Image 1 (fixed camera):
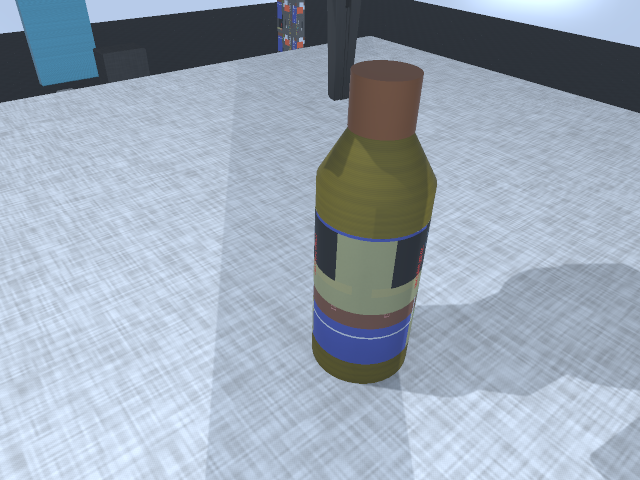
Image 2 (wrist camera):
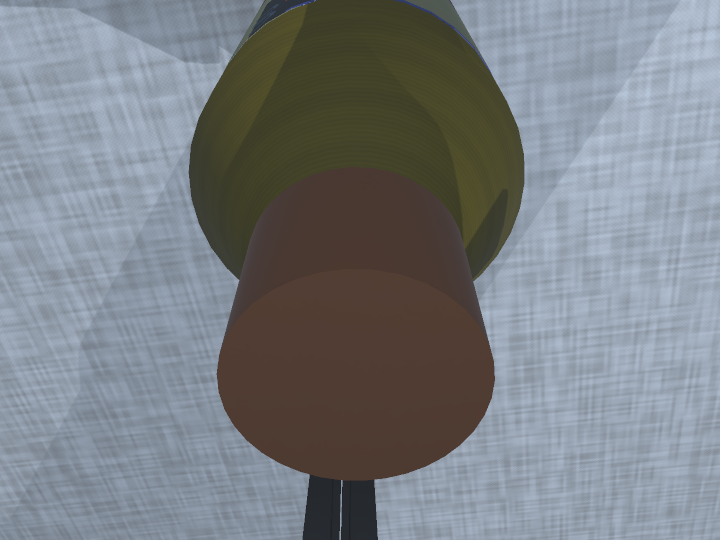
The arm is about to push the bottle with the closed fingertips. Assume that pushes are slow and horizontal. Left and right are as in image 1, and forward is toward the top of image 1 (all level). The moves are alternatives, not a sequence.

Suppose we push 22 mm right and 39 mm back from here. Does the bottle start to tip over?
Yes.

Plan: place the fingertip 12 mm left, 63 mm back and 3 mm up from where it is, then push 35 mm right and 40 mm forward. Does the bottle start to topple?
Yes.
